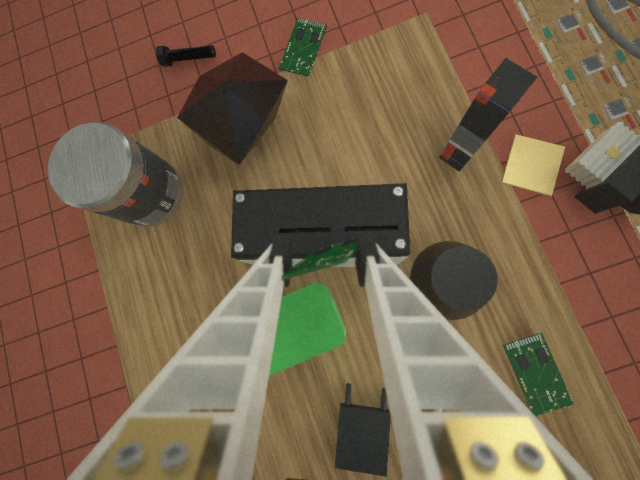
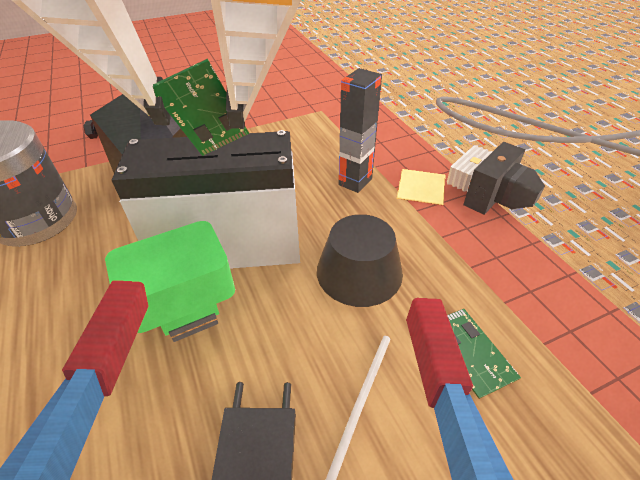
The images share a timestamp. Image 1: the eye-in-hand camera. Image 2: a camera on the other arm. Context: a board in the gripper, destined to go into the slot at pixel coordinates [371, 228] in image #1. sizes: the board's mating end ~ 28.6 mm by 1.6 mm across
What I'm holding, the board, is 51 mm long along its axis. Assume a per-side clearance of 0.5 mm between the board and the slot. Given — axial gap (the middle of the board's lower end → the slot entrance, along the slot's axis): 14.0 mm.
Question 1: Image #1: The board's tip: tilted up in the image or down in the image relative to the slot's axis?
Up

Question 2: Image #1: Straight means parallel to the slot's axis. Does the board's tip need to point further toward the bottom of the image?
Yes

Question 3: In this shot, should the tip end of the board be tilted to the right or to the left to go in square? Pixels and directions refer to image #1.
It should be tilted to the left.

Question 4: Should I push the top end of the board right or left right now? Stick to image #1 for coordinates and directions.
Right

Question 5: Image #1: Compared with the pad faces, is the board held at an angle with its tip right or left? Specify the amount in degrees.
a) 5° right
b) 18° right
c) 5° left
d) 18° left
b

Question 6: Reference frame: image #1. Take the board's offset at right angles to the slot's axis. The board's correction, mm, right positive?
14.7 mm

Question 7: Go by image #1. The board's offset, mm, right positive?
-14.7 mm

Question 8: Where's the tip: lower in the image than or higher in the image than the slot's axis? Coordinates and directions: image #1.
Lower

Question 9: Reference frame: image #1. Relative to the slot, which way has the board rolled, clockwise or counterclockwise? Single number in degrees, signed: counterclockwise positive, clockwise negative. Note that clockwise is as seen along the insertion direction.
15

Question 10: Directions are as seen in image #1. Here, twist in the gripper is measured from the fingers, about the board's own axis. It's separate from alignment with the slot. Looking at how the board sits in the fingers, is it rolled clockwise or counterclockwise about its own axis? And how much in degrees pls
Counterclockwise, 20°
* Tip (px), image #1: [343, 242]
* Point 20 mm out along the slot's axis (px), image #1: [372, 220]
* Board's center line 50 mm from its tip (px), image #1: [310, 269]
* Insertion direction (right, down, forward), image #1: [0.11, 0.15, 0.98]
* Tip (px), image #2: [225, 143]
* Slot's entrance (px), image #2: [256, 153]
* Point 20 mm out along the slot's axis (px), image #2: [251, 123]
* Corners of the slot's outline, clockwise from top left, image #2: [231, 154], [281, 151], [281, 153], [230, 156]
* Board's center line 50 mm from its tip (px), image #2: [179, 75]
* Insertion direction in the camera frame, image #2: [0.01, 0.70, 0.71]
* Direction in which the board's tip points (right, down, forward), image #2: [0.20, 0.39, 0.90]
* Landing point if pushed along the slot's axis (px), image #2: [229, 165]
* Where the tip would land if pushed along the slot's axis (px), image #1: [344, 246]

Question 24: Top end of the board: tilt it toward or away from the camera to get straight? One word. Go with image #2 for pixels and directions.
away

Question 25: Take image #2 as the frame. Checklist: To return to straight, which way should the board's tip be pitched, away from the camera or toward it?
The tip should be pitched 18° toward the camera.
